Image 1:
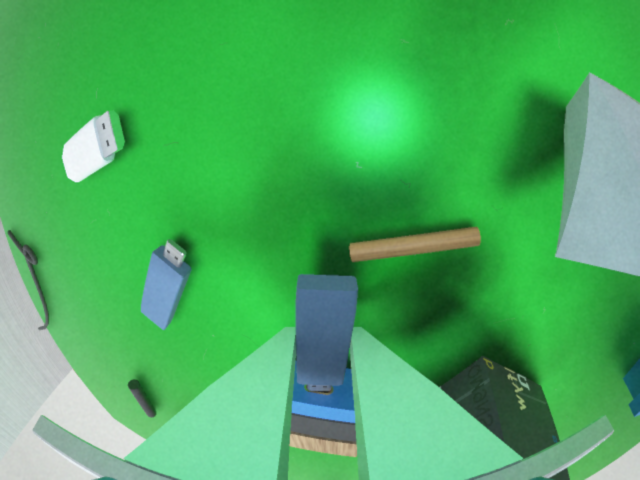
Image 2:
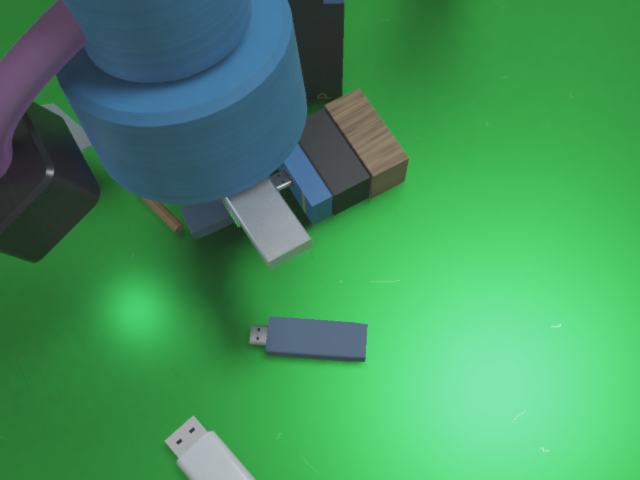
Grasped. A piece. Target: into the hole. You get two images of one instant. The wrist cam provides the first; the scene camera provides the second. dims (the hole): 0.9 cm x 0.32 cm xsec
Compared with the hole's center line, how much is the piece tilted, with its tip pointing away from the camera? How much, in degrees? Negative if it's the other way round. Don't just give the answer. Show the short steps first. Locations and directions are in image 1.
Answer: If it were straight, the piece would be seen about 32° from end-on
It's seen about 32° from end-on
Its tail end leans 32 - 32 = 0°
Answer: 0

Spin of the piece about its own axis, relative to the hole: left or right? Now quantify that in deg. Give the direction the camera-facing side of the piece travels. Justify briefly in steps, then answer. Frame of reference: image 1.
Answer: Across its tip, its midline runs from (307, 388) to (331, 388)
Matched to the hole, that would run from (307, 386) to (330, 390)
So it's rolled about 11° right
Answer: 11° right
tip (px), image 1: (319, 388)
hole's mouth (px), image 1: (318, 388)
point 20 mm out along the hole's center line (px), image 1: (319, 353)
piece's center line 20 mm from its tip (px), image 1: (322, 353)
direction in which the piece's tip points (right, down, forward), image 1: [-0.05, 0.89, 0.45]
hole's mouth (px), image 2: (289, 177)
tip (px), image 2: (288, 177)
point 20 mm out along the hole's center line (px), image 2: (247, 199)
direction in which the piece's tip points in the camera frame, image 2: [0.89, -0.43, 0.18]
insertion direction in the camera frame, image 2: [0.87, -0.46, 0.19]
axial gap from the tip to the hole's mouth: 0.3 mm
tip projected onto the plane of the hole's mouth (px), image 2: (288, 177)
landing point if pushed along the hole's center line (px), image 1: (319, 388)
